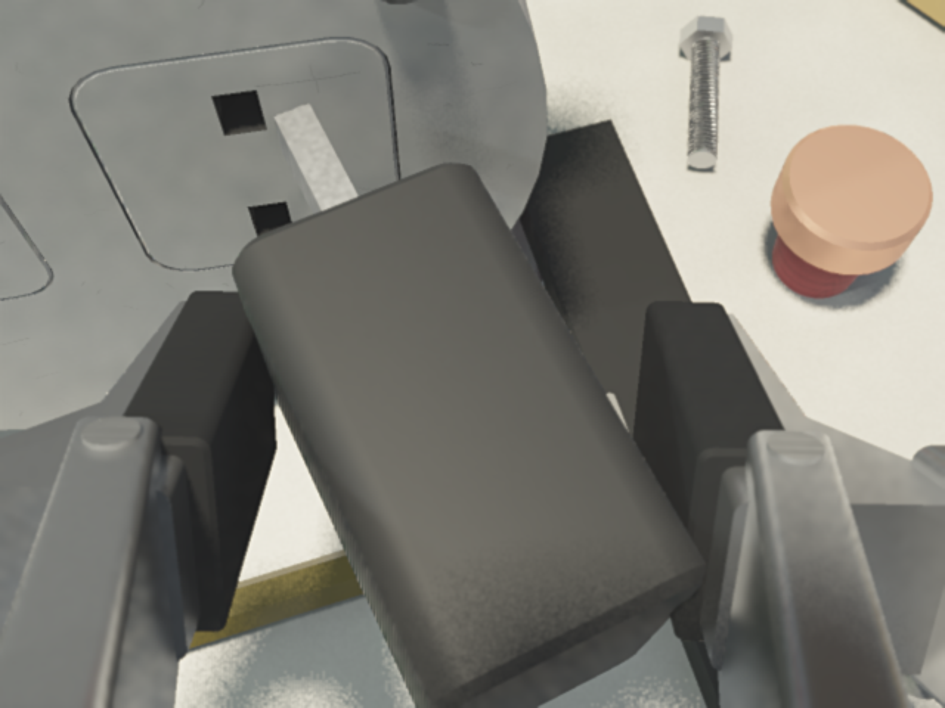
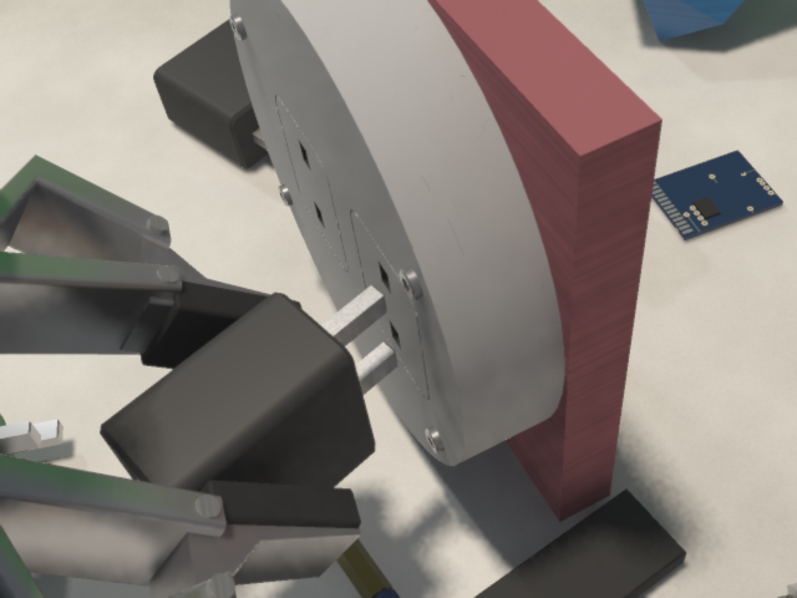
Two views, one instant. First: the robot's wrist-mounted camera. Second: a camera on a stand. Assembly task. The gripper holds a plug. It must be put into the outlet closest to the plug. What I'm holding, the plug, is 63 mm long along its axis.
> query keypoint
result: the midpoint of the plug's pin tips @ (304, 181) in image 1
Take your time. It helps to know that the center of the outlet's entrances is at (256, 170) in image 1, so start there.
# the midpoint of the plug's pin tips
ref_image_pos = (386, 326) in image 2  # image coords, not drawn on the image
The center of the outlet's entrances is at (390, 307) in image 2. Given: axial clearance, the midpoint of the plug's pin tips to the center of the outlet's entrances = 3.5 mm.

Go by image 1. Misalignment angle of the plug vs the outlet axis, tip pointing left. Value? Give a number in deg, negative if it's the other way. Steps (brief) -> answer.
Tip at (304, 181)
50 mm back along its center line: (498, 560)
If it were straight, that would be at (362, 602)
The difference has a component of 140.4 px right
At about 10.03 px/mm, that's 140.4 / 10.03 = 14.0 mm
Its back end leans asin(14.0 / 50) = 16° that way, so its tip points left
So: 16
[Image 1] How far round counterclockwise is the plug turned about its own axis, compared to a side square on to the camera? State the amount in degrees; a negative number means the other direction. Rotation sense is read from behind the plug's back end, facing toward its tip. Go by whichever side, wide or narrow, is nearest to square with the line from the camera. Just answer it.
-9
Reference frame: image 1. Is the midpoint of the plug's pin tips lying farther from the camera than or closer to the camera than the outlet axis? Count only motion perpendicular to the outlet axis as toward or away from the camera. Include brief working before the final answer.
Image 1: tip at (304, 181), outlet at (256, 170)
Image 2: tip at (386, 326), outlet at (390, 307)
Let g be the gap along the axis, d the offset away from image 1's camera, and s the offset to the right in image 1
s ≈ 5.4 mm
In image 1 it looks 1.7 mm out along the axis: 0.82 g + 0.58 d - 0.01 s = 1.7
In image 2 it looks 3.6 mm across the axis (down is positive): 0.53 d + 0.85 s = 3.6
Solving: g = 3.5 mm, d = -1.9 mm
So: Closer
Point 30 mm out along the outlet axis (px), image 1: (283, 399)
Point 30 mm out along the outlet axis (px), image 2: (271, 362)
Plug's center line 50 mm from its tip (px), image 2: (211, 470)
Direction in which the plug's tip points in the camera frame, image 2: [0.73, -0.59, 0.35]
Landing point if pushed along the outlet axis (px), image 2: (400, 320)
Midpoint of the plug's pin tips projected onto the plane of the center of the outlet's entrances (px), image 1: (301, 156)
